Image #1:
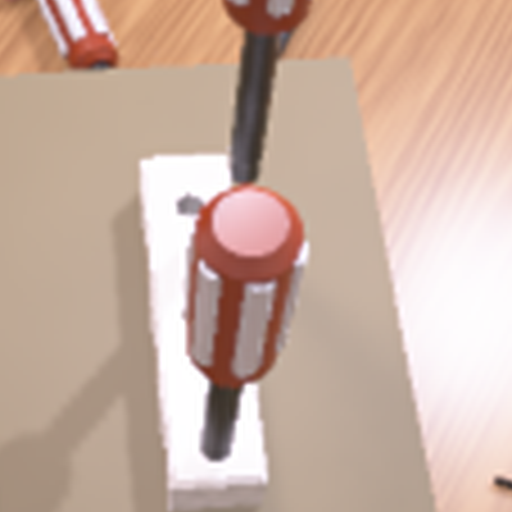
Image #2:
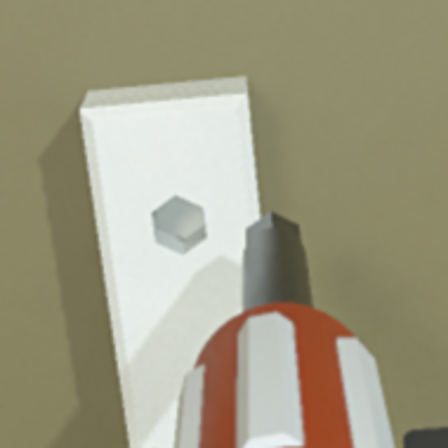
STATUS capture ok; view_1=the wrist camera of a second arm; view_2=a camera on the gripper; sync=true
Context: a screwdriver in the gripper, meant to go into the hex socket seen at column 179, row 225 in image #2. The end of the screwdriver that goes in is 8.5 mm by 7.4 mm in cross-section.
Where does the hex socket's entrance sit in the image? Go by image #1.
(189, 205)
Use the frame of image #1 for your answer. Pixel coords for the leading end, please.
(243, 174)
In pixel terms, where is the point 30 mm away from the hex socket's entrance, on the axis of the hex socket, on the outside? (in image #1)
(194, 137)
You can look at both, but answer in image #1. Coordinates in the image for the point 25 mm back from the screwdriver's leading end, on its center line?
(251, 113)
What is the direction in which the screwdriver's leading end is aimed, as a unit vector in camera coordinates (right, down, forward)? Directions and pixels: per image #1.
[-0.02, 0.46, 0.89]
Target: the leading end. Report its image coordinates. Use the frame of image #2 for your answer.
(273, 241)
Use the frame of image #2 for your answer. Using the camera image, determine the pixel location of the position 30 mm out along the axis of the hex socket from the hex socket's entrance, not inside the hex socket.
(171, 281)
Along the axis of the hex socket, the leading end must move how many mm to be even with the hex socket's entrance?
13.5 mm
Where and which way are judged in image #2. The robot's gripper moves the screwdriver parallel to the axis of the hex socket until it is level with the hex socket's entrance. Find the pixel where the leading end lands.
(271, 218)
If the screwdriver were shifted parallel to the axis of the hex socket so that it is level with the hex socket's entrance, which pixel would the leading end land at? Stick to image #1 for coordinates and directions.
(239, 203)
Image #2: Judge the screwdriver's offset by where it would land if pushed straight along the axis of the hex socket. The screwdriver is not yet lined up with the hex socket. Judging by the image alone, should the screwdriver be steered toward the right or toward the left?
Toward the left
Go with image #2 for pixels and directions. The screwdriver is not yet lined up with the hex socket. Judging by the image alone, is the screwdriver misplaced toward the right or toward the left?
Toward the right
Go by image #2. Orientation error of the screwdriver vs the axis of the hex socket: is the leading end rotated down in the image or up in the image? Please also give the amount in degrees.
0°
